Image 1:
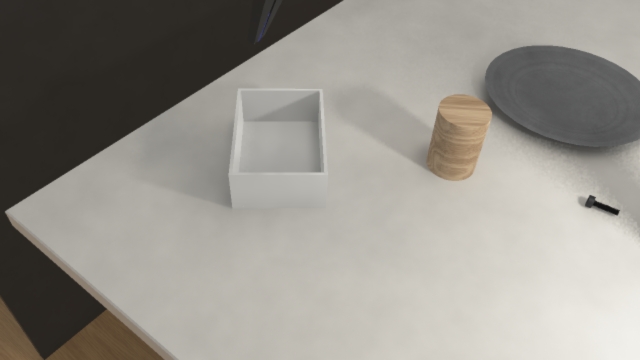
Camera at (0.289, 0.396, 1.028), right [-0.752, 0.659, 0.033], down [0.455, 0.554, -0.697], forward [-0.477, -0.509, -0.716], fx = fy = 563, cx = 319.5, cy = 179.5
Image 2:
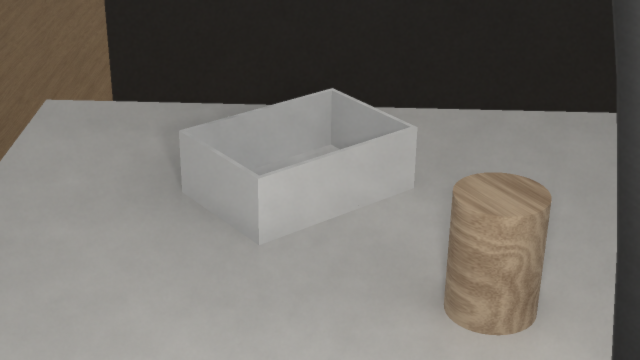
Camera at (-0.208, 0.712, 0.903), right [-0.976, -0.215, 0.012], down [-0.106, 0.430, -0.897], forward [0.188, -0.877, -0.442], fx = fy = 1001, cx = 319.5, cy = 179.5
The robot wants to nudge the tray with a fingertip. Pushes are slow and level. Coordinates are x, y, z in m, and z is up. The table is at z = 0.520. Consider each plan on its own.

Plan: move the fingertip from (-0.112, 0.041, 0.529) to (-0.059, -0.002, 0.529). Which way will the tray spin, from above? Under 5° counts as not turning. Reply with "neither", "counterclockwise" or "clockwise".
neither

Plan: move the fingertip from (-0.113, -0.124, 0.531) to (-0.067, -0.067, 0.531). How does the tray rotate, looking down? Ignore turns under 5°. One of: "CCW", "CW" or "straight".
straight

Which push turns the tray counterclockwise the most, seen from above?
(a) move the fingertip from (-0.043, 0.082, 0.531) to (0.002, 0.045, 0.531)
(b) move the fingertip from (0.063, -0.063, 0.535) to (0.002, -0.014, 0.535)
(b)
